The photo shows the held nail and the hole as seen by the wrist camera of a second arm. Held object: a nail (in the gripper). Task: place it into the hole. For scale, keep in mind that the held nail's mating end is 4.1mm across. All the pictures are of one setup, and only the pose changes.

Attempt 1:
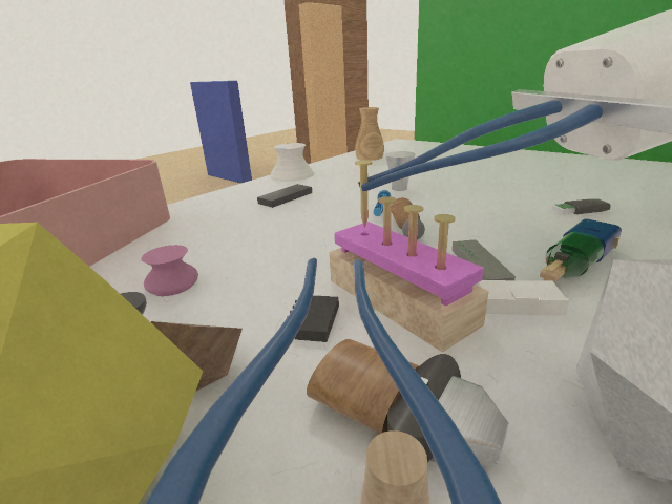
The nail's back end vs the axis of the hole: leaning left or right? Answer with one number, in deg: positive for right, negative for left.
0

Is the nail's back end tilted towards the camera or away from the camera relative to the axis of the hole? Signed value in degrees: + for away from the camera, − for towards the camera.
0
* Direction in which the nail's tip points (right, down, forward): [0.05, 0.90, 0.43]

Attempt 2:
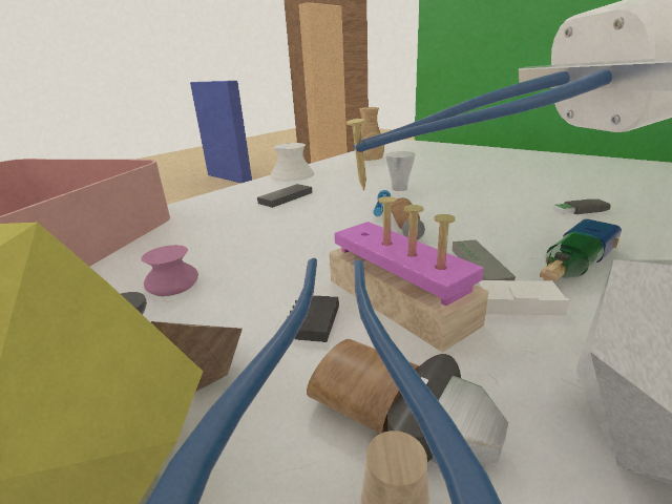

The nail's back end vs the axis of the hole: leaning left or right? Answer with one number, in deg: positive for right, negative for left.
-5

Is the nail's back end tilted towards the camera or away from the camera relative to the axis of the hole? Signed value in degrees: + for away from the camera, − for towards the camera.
-5
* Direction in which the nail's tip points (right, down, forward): [0.15, 0.86, 0.49]

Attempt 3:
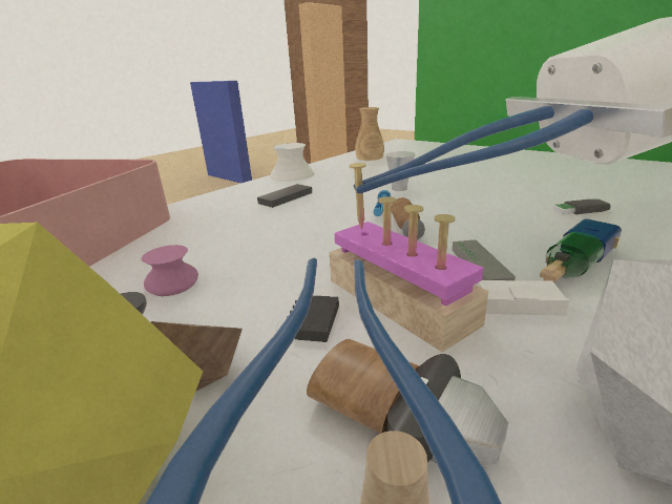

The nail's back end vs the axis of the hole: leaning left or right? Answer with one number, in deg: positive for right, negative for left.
-2

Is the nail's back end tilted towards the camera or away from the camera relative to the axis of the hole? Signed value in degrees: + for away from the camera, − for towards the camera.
-1
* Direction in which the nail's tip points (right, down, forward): [0.09, 0.89, 0.44]

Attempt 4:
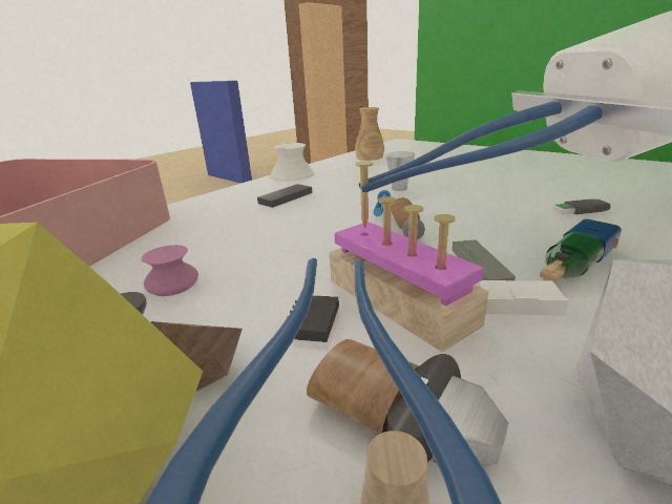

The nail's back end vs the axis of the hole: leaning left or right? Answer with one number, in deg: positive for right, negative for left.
0

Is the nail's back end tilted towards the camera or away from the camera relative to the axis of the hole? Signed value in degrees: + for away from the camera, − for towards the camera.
0
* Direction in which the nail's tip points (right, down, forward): [0.05, 0.90, 0.43]

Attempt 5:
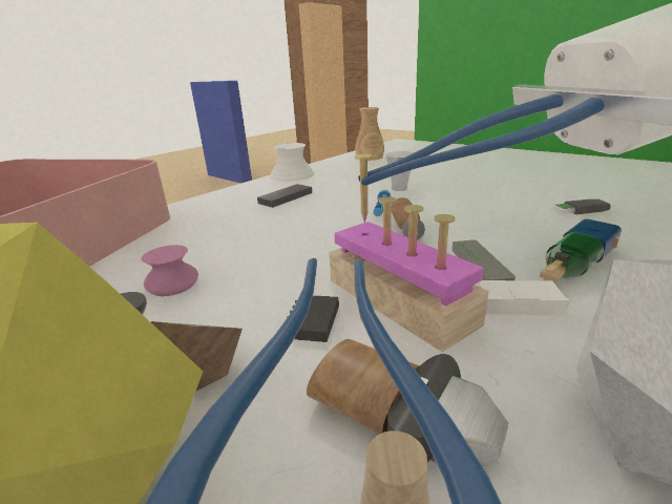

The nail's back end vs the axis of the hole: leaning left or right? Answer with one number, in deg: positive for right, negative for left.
0

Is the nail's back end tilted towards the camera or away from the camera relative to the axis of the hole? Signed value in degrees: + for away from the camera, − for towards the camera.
0
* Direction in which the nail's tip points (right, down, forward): [0.05, 0.90, 0.43]
